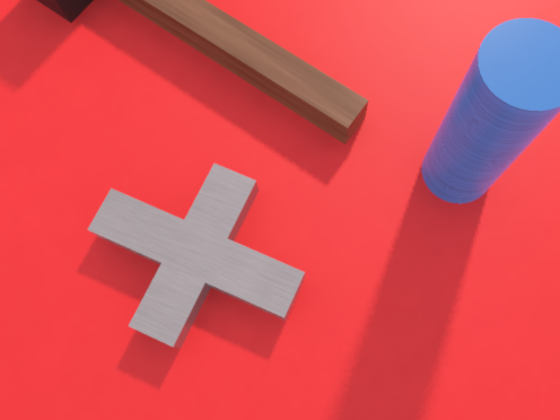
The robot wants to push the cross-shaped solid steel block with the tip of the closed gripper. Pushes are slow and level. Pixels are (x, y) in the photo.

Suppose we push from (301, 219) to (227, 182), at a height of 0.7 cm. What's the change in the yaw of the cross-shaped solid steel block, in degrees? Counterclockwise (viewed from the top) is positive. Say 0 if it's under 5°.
21
